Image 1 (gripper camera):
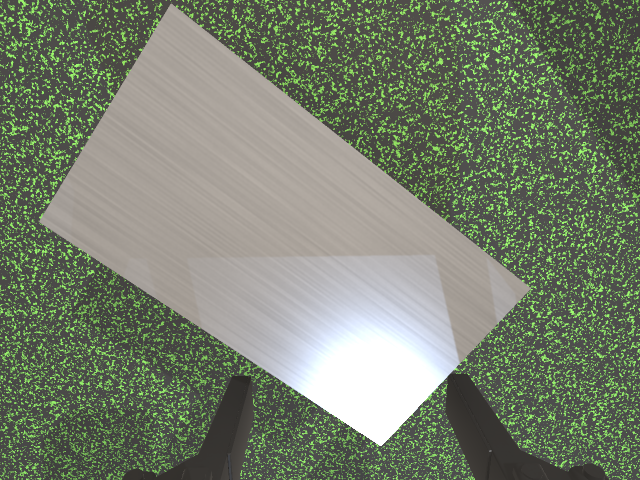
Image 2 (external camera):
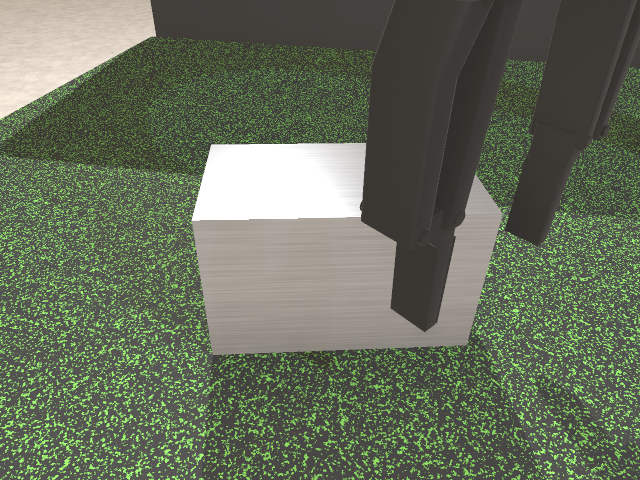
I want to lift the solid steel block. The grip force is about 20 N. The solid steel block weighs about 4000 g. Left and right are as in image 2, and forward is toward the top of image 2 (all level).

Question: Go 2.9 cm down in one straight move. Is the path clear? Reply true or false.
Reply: true
